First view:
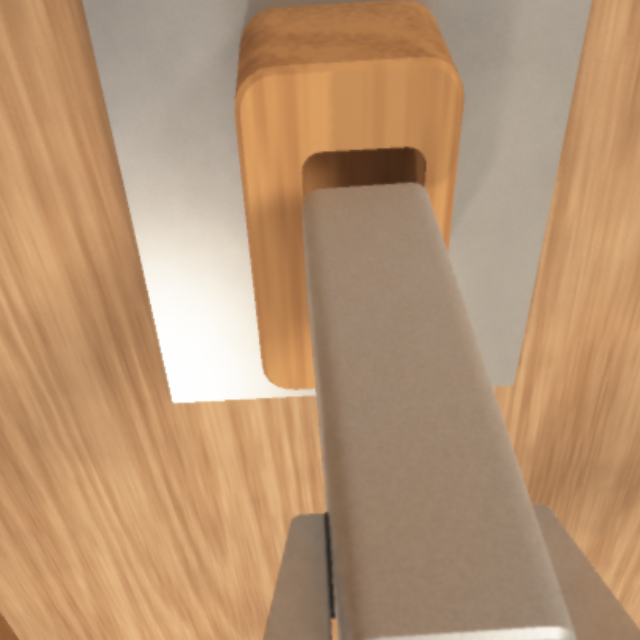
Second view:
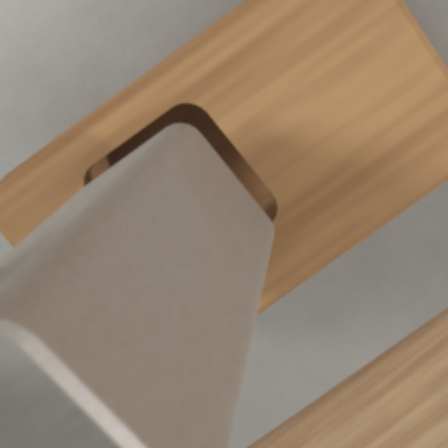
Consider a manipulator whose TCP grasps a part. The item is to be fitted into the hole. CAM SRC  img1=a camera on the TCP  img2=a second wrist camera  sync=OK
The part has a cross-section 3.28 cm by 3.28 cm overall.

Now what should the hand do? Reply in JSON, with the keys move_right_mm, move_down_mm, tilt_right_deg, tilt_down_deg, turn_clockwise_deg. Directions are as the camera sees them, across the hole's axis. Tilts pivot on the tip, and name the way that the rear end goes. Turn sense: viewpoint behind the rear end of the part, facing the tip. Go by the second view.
{"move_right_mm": -0.6, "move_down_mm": -0.9, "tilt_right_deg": 1, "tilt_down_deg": 1, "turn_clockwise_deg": 0}
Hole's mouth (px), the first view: [363, 208]
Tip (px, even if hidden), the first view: [364, 241]
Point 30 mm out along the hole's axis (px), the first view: [372, 265]
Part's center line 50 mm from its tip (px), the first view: [387, 356]
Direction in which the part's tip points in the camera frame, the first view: [-0.04, -0.72, 0.69]
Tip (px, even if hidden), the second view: [176, 218]
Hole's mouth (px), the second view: [182, 196]
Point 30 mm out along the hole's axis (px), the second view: [166, 227]
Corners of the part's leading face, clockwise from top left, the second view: [72, 202], [185, 121], [276, 233], [169, 308]
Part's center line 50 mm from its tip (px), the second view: [136, 283]
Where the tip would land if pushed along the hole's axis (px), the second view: [186, 199]
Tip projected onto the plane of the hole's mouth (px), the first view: [359, 208]
